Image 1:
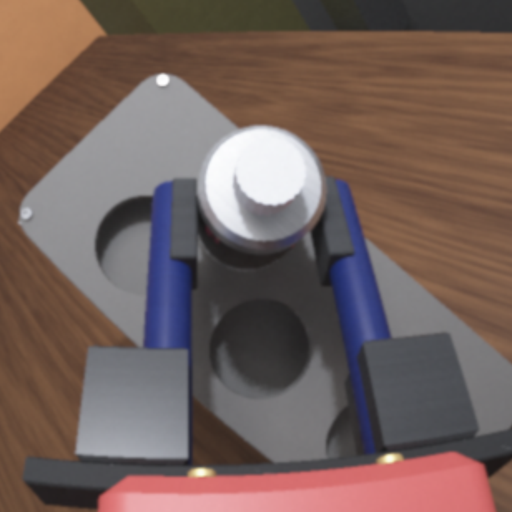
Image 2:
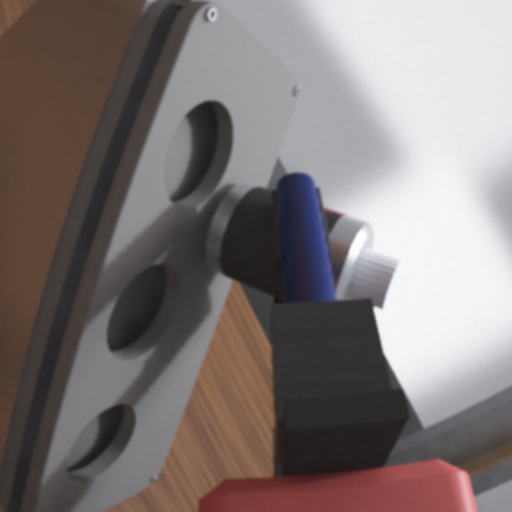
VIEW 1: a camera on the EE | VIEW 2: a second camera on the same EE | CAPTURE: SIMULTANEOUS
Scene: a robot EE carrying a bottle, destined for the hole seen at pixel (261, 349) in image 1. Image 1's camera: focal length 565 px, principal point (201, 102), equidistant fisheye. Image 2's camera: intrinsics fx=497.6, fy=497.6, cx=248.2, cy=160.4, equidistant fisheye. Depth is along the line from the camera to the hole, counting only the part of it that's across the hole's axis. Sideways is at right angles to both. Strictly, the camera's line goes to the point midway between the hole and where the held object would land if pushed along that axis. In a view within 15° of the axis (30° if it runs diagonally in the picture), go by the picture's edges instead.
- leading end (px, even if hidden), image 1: (245, 223)
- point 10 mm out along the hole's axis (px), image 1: (265, 351)
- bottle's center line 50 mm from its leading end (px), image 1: (264, 183)
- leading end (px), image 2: (228, 225)
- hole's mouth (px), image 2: (145, 313)
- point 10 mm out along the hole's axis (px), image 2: (169, 327)
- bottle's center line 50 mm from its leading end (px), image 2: (359, 273)
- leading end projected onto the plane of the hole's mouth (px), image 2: (223, 223)
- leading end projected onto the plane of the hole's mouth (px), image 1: (244, 224)
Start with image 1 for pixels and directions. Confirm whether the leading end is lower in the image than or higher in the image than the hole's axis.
higher
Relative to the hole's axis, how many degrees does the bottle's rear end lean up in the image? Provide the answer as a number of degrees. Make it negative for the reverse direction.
2.9
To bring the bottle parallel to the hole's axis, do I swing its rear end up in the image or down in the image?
down
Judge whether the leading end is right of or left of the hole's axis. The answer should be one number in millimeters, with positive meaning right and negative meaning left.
-5.1
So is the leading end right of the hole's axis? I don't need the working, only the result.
no
